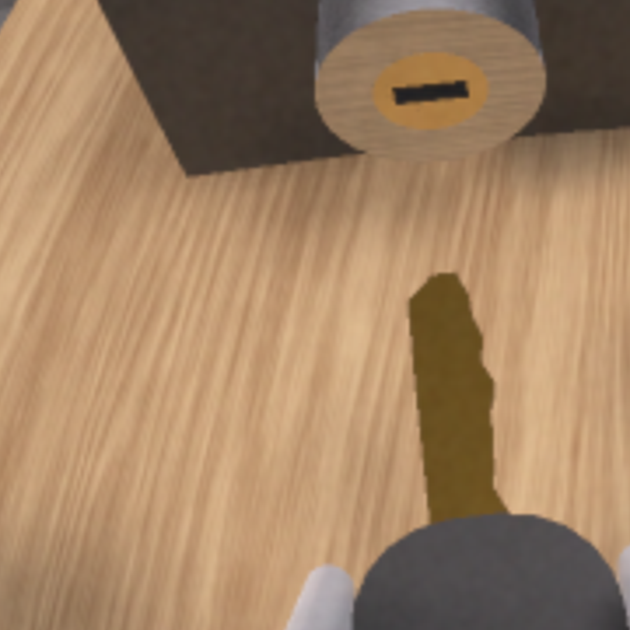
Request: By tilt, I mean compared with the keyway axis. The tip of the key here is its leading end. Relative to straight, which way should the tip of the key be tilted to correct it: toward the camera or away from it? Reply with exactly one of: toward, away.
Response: toward
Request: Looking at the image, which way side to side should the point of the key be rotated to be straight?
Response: Right
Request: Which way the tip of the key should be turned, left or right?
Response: It should be turned to the right.
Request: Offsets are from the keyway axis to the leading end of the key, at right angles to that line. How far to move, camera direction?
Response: 1.3 mm toward the camera.
